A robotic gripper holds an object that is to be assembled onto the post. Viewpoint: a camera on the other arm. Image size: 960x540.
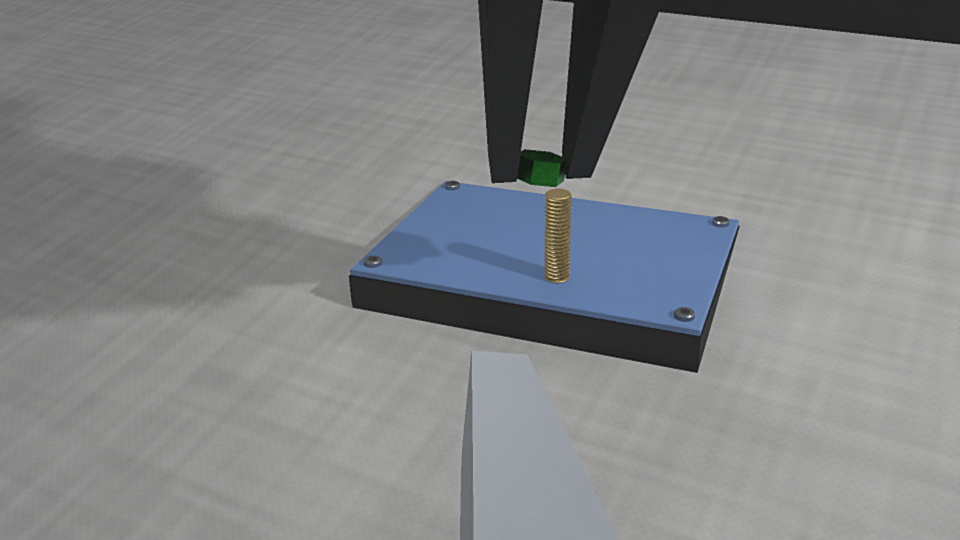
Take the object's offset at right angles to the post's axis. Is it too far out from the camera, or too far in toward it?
Too far in toward the camera, 13.0 mm.

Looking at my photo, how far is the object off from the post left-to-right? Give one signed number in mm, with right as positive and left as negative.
-5.8 mm

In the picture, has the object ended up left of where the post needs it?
Yes

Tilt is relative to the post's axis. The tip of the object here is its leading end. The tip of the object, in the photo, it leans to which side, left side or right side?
left

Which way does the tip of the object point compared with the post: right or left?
Left

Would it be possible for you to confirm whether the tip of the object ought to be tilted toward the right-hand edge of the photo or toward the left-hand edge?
It ought to be tilted toward the right-hand edge.

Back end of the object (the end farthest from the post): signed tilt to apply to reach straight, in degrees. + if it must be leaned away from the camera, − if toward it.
-8°
